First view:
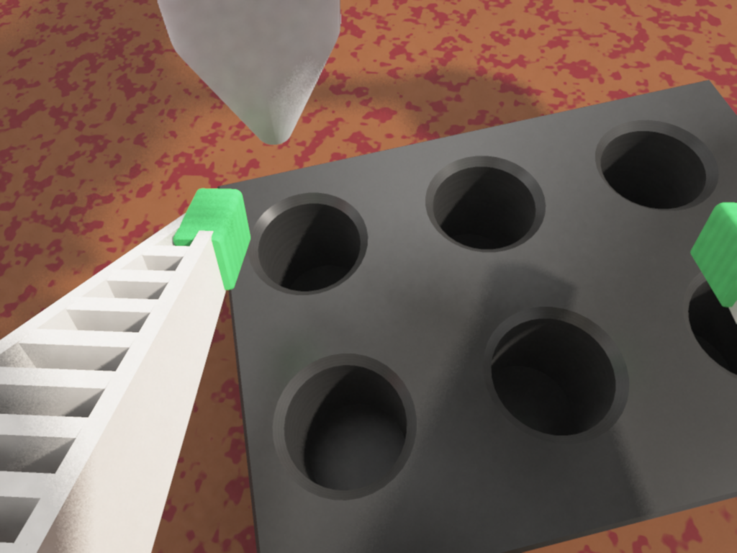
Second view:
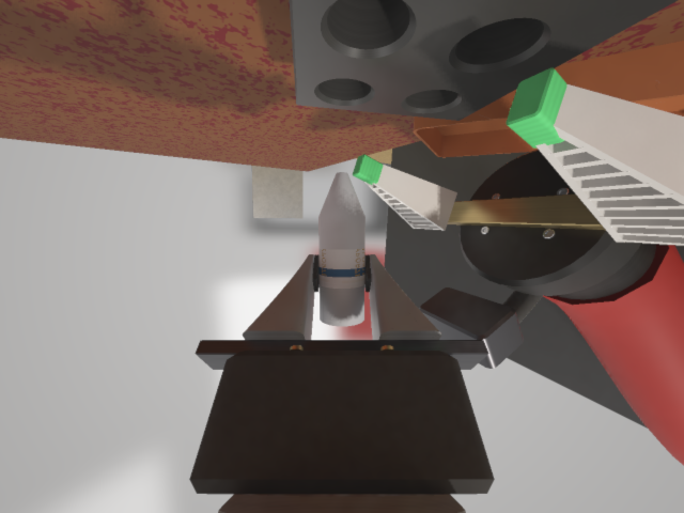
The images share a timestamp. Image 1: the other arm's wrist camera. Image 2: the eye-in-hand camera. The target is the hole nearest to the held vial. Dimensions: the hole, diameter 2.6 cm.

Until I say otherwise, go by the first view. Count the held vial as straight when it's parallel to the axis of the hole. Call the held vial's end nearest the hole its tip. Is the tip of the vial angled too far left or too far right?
Too far left
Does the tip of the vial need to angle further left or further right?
Further right
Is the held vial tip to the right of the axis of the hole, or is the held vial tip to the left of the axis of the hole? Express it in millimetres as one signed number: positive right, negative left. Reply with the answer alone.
0.0
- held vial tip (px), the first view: (274, 132)
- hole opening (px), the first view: (307, 241)
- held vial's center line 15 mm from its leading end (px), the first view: (263, 64)
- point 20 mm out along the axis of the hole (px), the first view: (292, 191)
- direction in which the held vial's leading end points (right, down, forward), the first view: [-0.04, 0.48, 0.88]
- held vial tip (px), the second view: (341, 173)
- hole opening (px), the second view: (344, 93)
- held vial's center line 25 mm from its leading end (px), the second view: (341, 221)
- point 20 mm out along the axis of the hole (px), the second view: (343, 137)
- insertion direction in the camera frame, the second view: [0.03, -0.98, -0.19]
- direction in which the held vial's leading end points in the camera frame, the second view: [0.00, -0.99, -0.10]
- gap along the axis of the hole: 37.9 mm
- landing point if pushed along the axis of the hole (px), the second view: (344, 93)
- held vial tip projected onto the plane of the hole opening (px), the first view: (308, 241)
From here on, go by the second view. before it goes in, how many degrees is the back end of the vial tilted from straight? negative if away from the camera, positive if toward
+5°
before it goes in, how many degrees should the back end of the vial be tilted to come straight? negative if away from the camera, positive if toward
-5°
